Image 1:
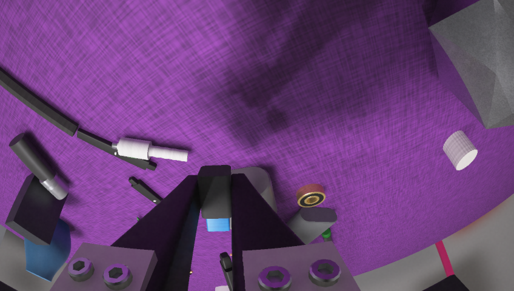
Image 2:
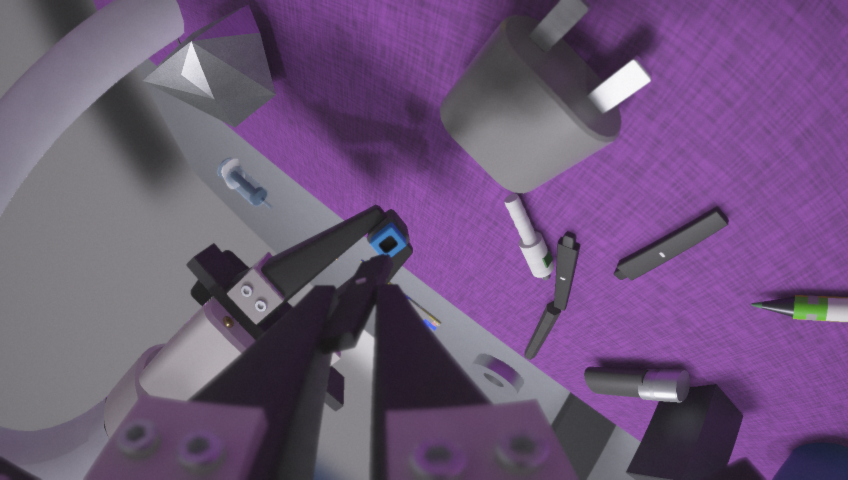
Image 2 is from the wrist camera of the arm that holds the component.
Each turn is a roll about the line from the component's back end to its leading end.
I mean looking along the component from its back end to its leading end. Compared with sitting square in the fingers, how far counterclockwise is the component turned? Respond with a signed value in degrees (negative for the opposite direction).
18
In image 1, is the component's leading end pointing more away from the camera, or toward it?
Toward
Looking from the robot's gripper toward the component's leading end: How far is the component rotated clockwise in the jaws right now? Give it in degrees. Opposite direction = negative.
-18
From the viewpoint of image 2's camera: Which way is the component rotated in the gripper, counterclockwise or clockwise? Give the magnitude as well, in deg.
Counterclockwise, 18°
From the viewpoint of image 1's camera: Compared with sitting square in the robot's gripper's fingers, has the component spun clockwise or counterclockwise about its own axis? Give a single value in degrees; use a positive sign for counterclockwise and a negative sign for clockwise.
-18
